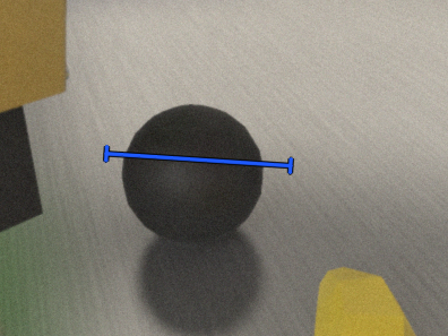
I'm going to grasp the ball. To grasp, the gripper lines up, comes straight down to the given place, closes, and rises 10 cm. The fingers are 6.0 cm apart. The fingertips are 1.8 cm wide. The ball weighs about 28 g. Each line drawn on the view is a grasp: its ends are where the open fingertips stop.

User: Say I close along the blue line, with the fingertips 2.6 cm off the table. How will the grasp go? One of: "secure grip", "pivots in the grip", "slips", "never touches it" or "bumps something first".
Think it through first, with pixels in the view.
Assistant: Open fingertips: [106, 153] and [290, 165]
Way in: clear.
The fingers overlap it by 1.8 cm from their tips.
Width at the pads: 4.2 cm
Once gripped, the pads press on it about 10° from head-on.
Weight: about 28 g
Center of mass: [194, 174], 0.2 cm horizontally from the middle of where it's gripped
The pads can hold that.
Answer: secure grip
